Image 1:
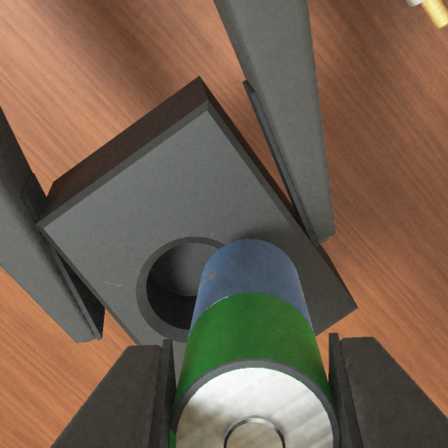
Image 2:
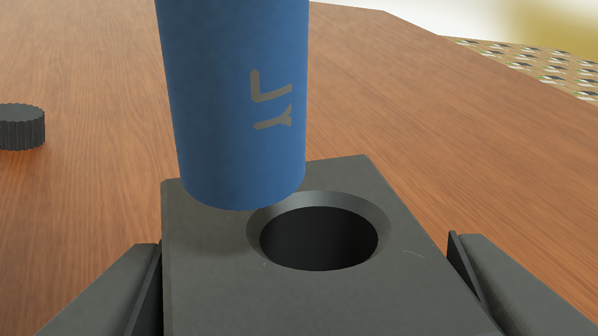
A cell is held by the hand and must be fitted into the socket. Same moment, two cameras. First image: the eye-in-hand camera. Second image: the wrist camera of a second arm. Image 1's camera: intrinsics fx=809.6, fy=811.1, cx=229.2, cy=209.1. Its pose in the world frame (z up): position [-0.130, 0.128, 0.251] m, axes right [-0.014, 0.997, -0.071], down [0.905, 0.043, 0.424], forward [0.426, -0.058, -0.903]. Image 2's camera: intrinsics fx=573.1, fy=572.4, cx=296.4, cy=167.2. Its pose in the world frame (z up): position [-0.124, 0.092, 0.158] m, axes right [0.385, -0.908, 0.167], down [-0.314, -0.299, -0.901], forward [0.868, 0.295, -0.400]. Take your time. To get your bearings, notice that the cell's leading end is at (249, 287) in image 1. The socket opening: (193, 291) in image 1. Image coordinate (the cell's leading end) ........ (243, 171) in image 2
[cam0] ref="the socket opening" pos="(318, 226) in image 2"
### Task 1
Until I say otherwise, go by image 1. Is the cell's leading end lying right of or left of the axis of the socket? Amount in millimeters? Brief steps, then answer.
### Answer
Tip at (249, 287), socket at (193, 291)
Gap along the axis ≈ 10.5 mm
Pushed straight in, it lands at (243, 266)
Its miss has a component of 53.8 px right
Scale that way ≈ 5.09 px/mm
Offset = 53.8 / 5.09 = 10.6 mm
Answer: 10.6 mm right
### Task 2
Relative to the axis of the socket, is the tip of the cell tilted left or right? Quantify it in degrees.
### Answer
4° right
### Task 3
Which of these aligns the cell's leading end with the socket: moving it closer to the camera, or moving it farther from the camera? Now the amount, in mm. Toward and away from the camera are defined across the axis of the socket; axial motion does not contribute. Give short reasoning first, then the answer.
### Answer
Image 1: tip at (249, 287), socket at (193, 291)
Image 2: tip at (243, 171), socket at (318, 226)
Let g be the gap along the axis, d the offset away from image 1's camera, and s the offset to the right in image 1
s ≈ 10.6 mm
In image 1 it looks 0.6 mm out along the axis: 0.4 g + 0.91 d - 0.08 s = 0.6
In image 2 it looks 8.2 mm out along the axis: 0.84 g + 0.54 d + 0.1 s = 8.2
Solving: g = 10.4 mm, d = -3.0 mm
Answer: 3.0 mm farther
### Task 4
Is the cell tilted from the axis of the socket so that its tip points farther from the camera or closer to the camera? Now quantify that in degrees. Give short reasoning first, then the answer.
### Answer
If it were straight, the cell would be seen about 24° from end-on
It's seen about 14° from end-on
Its back end leans 24 - 14 = 10° closer to the camera, so its tip points farther from the camera
Answer: 10° farther
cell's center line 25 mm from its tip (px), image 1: (251, 328)
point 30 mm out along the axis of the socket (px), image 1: (202, 365)
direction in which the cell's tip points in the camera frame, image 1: [0.02, -0.16, 0.99]
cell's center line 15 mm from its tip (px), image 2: (237, 81)
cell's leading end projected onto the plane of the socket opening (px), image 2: (248, 230)
